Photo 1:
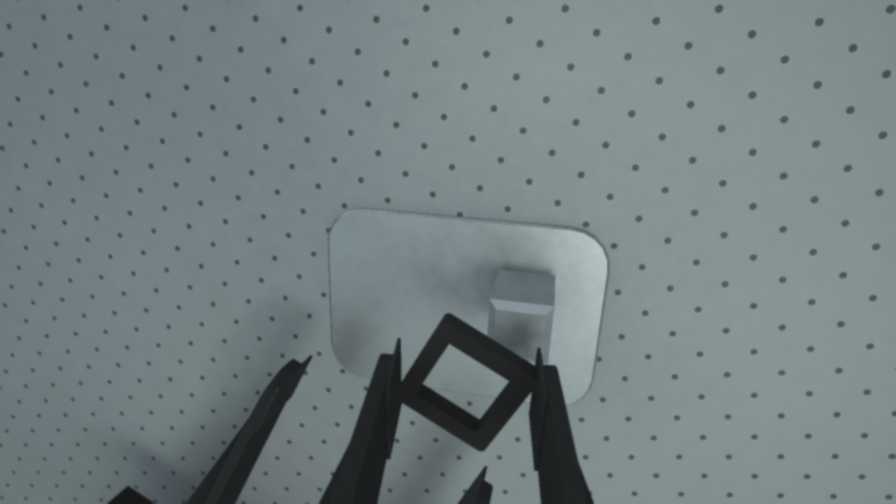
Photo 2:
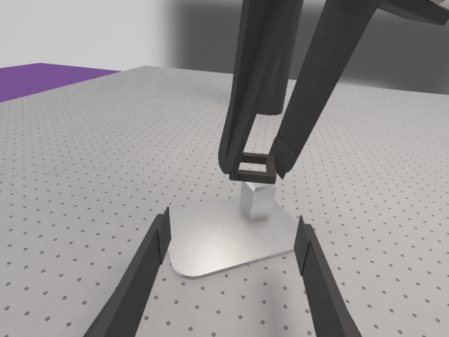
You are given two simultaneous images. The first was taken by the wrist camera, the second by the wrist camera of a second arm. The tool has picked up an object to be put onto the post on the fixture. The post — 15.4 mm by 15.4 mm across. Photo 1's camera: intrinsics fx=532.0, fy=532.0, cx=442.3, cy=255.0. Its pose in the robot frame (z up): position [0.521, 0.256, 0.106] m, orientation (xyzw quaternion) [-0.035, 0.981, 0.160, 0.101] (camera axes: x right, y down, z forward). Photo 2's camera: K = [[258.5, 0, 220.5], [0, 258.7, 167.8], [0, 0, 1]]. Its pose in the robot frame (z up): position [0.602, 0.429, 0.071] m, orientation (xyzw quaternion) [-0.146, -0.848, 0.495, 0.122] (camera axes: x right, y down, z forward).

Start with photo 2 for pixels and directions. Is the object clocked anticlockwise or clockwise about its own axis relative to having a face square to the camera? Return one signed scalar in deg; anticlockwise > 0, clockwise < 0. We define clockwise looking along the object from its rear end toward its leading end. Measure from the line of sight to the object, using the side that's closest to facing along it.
4
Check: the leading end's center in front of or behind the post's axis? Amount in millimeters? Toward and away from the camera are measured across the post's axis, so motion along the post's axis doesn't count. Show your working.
Photo 2: leading end at (251, 170), post at (259, 181)
Photo 1: leading end at (467, 377), post at (518, 334)
Let g be the gap along the axis, d the offset away from photo 2's camera, and s the offset to the right in photo 2
s ≈ -5.2 mm
In photo 2 it looks 5.1 mm out along the axis: 0.86 g + 0.51 d + 0.01 s = 5.1
In photo 1 it looks 11.6 mm out along the axis: 0.45 g - 0.78 d + 0.43 s = 11.6
Solving: g = 12.3 mm, d = -10.6 mm
Final answer: In front, 10.6 mm
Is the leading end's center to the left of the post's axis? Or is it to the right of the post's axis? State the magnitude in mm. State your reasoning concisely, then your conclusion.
Leading end at (251, 170), post at (259, 181)
Gap along the axis ≈ 12.2 mm
Pushed straight on, it lands at (249, 188)
Its miss has a component of 8.8 px to the left
Scale that way ≈ 1.69 px/mm
Offset = 8.8 / 1.69 = 5.2 mm
Final answer: Left, 5.2 mm
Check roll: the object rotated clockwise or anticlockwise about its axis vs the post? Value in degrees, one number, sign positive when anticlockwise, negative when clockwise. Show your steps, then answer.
Across its leading end, its midline runs from (230, 168) to (273, 172)
Matched to the post, that would run from (232, 173) to (270, 167)
So it's rolled about 27° clockwise
Final answer: -27
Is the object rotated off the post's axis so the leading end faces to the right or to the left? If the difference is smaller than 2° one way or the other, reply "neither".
neither
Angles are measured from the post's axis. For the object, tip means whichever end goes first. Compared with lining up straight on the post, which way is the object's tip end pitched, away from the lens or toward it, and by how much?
Away from the lens, 3°
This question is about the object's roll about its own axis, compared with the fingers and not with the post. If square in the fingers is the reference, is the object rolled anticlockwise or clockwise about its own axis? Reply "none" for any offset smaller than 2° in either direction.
Clockwise
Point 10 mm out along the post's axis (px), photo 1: (515, 354)
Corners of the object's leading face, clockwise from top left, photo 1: (447, 310), (541, 368), (485, 439), (399, 385)
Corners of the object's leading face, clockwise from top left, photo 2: (231, 158), (272, 161), (275, 184), (228, 180)
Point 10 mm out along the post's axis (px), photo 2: (261, 166)
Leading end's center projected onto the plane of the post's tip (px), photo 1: (475, 351)
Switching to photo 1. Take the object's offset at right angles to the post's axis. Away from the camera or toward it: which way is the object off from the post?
away
